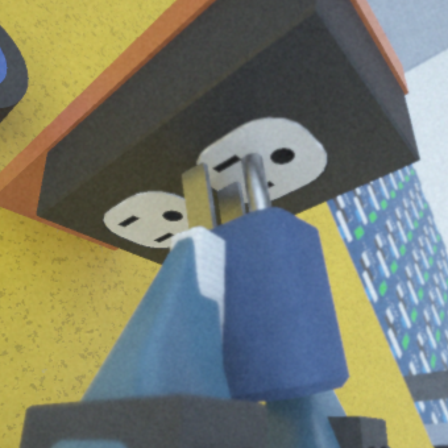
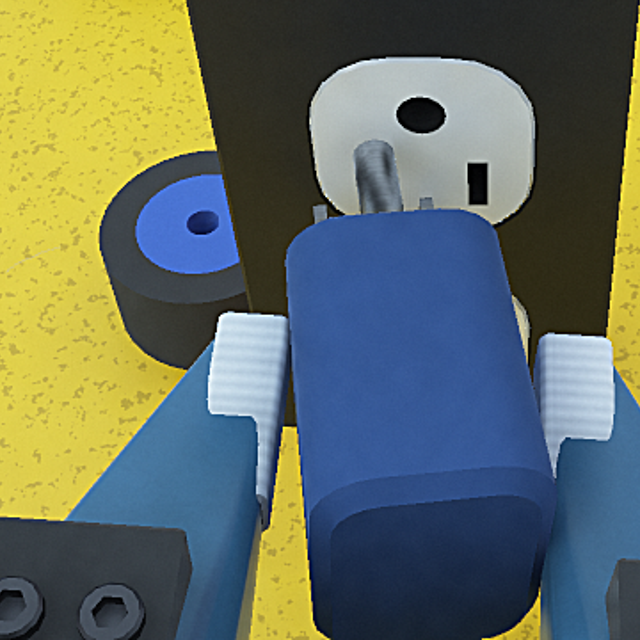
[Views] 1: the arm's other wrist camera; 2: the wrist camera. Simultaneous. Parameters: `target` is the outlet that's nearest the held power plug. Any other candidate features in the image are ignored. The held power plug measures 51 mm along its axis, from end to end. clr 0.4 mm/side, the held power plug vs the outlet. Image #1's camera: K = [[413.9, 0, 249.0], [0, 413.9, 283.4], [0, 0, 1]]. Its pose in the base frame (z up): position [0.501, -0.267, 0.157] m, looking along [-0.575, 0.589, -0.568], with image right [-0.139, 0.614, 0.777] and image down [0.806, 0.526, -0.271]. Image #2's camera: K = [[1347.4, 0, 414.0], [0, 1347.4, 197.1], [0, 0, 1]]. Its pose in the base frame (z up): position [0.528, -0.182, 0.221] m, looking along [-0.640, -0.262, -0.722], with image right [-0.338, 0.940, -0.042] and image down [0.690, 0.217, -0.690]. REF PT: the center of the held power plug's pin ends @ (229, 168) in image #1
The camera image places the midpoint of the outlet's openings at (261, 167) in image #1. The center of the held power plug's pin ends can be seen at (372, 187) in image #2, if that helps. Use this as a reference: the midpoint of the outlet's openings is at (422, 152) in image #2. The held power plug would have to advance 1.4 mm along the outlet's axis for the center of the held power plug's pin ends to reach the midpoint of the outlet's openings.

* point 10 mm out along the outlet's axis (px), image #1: (264, 204)
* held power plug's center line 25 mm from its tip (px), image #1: (247, 273)
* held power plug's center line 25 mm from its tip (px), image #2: (398, 356)
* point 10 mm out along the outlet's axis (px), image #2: (418, 215)
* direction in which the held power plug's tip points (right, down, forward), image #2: [-0.13, -0.71, 0.69]
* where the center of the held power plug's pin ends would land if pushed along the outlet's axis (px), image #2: (373, 179)
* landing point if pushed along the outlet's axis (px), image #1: (229, 163)
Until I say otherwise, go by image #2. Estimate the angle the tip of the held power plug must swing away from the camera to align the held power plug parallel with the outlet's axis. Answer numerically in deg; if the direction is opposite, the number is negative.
-1
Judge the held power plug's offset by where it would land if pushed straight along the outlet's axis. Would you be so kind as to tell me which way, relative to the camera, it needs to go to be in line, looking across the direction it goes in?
Toward the camera
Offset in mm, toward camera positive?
-5.2 mm
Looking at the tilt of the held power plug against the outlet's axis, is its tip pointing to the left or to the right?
left
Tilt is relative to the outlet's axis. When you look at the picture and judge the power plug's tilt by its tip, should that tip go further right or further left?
The tip should go further right.
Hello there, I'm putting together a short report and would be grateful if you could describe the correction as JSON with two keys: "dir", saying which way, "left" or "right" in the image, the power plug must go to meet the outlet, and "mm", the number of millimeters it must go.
{"dir": "right", "mm": 5.5}
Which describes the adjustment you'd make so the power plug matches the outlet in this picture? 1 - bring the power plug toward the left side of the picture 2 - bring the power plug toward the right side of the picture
2
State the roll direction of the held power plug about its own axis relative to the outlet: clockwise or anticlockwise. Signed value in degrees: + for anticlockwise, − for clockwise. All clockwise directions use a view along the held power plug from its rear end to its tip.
-4
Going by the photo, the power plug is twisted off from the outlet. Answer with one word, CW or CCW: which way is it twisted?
CW
